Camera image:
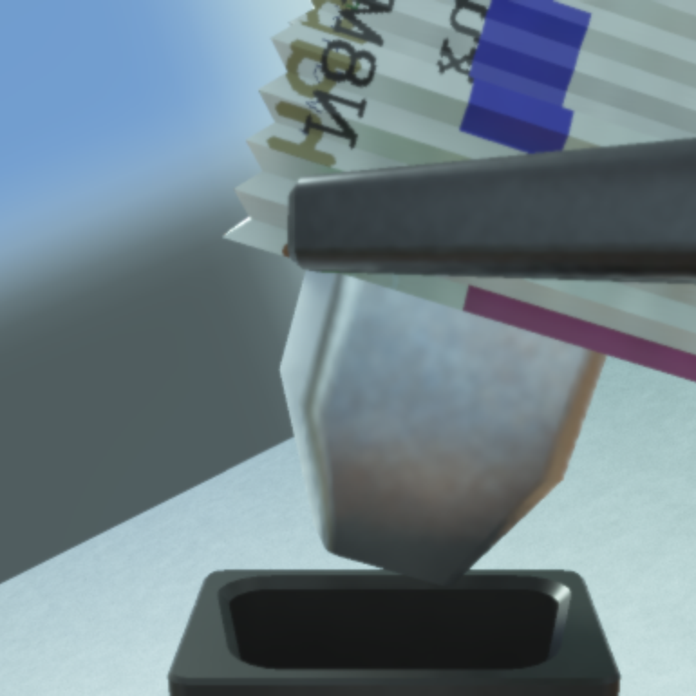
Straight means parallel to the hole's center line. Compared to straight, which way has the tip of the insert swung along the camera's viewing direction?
Toward the camera

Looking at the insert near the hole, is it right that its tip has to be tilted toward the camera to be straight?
No

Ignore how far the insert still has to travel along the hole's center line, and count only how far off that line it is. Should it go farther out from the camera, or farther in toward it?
Farther in toward the camera, 4.5 mm.

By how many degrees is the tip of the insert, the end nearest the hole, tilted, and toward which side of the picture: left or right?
17° to the left

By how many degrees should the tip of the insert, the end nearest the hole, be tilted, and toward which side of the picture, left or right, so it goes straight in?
17° to the right

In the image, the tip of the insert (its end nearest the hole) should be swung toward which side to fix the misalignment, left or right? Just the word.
right
